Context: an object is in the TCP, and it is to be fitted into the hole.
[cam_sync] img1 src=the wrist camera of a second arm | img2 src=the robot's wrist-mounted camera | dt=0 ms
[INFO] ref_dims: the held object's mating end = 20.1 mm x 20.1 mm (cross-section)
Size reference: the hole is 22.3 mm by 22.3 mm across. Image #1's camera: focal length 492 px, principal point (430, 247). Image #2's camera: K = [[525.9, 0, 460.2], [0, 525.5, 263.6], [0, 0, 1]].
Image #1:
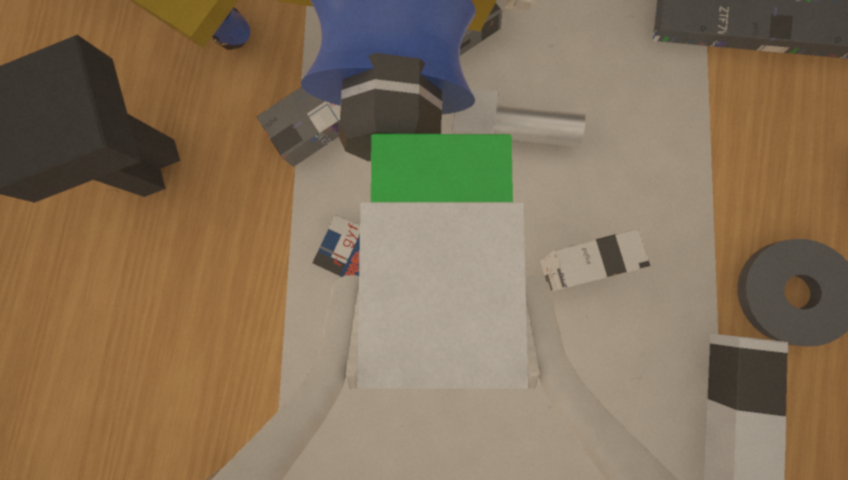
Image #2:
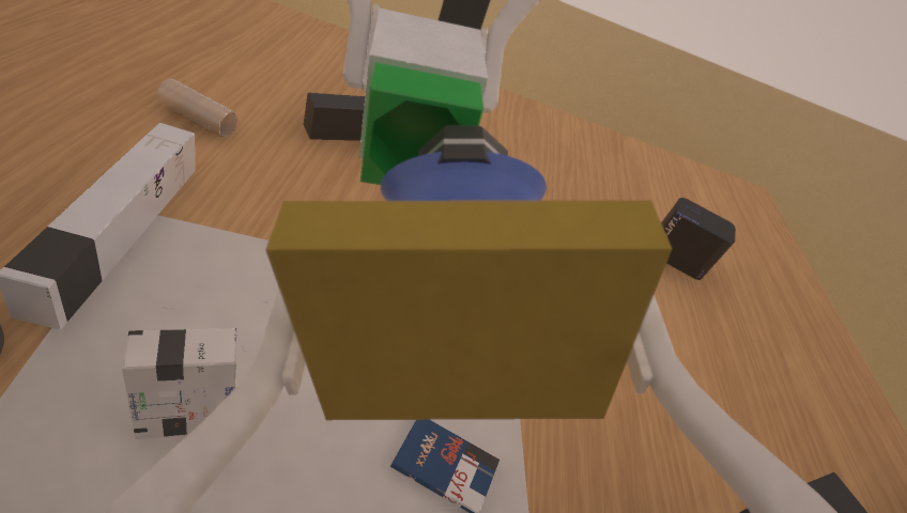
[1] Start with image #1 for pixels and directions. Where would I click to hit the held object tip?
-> (388, 149)
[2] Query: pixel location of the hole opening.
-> (440, 155)
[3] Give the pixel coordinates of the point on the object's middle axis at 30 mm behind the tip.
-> (393, 15)
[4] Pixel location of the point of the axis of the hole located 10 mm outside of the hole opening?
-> (440, 108)
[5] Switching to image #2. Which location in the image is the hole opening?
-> (418, 147)
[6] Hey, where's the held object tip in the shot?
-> (462, 158)
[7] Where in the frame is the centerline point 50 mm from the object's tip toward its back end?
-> (466, 327)
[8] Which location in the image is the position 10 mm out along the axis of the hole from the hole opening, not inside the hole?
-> (417, 172)
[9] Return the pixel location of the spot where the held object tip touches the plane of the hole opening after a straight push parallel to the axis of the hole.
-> (462, 155)
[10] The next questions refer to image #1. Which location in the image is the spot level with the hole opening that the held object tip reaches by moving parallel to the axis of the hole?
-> (388, 155)
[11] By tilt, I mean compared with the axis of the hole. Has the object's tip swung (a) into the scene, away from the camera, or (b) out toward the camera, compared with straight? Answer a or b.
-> b
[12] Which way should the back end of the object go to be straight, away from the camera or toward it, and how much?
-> Toward the camera, 2 degrees.
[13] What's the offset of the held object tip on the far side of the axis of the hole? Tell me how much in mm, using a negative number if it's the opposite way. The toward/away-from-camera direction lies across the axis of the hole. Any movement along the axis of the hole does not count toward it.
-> 0
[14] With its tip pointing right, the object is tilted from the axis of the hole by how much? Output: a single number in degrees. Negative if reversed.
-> -1
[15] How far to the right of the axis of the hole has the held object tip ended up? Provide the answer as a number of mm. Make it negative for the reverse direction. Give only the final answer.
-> -10
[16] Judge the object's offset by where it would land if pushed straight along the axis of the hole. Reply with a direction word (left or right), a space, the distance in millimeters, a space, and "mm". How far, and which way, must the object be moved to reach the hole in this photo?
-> right 10 mm
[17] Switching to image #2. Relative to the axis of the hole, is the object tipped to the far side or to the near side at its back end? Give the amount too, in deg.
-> Far side, 1°
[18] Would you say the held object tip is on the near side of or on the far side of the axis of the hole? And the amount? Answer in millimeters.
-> Far side, 2 mm
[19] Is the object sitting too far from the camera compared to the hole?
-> Yes
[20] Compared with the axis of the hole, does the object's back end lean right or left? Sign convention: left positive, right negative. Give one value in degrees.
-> +1
